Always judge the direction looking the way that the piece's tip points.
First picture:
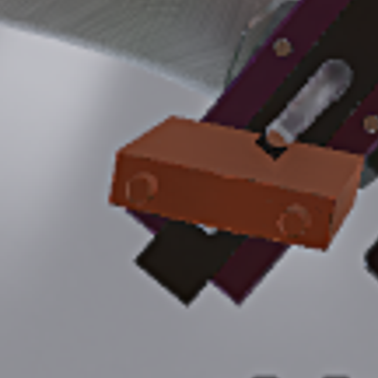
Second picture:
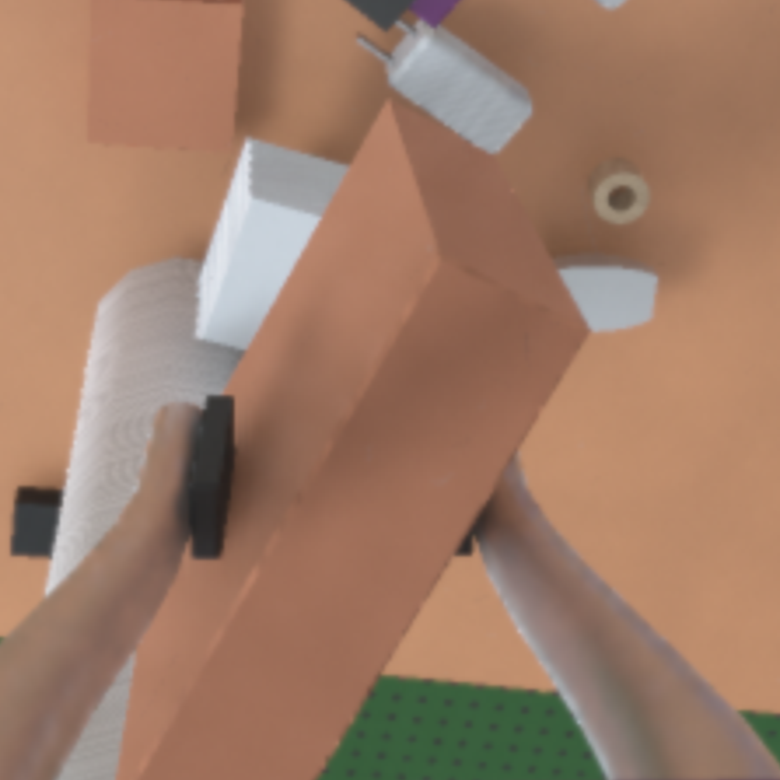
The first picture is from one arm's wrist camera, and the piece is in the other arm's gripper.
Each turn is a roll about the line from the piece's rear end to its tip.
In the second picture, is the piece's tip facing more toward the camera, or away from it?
away

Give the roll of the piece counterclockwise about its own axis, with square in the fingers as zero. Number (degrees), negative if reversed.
-28.8
